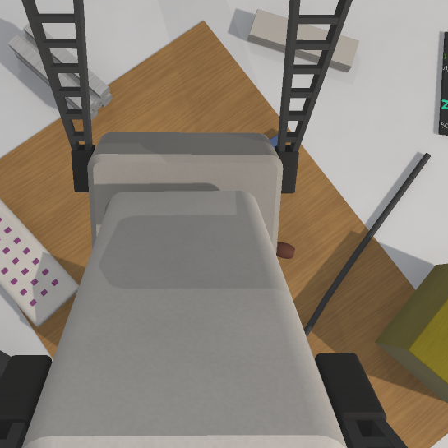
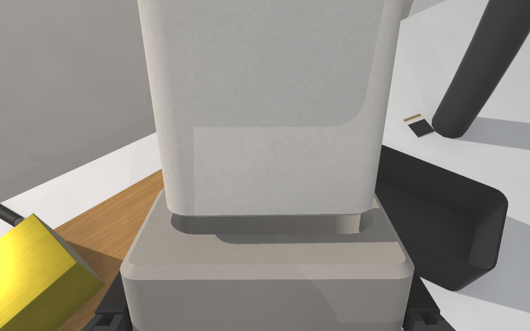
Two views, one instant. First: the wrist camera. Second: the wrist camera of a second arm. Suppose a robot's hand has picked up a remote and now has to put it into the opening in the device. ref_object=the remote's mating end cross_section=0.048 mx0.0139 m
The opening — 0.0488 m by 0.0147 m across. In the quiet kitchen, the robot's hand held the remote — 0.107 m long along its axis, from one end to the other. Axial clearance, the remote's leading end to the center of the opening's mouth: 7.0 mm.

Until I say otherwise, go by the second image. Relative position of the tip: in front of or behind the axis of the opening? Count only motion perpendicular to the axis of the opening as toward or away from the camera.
in front

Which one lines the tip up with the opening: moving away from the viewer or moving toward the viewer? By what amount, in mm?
away, 5.9 mm

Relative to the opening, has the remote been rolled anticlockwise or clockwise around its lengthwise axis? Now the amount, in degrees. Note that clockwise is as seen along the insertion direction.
anticlockwise, 1 deg

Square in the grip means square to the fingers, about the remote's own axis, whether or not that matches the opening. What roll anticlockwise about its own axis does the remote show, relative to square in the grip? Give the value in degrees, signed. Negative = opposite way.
0

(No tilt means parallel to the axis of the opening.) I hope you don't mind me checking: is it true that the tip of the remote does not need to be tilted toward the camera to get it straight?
No
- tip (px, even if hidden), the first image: (182, 209)
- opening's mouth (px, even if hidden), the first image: (180, 218)
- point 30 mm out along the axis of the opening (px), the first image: (181, 259)
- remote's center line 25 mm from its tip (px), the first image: (182, 241)
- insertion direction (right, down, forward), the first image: [0.00, -0.37, 0.93]
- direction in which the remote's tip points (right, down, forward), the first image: [0.01, -0.35, 0.94]
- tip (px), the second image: (269, 202)
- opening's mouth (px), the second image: (271, 213)
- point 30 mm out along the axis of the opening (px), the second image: (271, 102)
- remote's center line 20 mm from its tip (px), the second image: (270, 124)
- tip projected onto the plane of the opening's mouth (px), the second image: (269, 227)
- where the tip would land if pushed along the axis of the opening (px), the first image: (182, 202)

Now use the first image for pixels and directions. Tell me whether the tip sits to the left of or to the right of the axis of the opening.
right

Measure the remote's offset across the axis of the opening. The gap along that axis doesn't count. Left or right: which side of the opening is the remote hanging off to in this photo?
right
